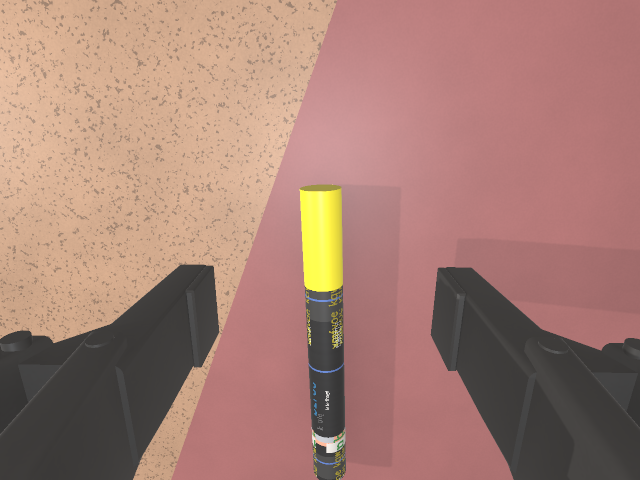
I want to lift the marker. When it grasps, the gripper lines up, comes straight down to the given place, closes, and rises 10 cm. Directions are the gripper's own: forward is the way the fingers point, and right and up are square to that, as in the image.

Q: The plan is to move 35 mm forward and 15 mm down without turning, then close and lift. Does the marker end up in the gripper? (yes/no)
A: no

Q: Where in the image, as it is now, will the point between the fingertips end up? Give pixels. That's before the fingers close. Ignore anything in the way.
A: (325, 294)

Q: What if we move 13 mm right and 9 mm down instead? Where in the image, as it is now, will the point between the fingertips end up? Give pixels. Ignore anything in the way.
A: (366, 326)

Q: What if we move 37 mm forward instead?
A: (325, 257)

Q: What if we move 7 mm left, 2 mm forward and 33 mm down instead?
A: (302, 387)
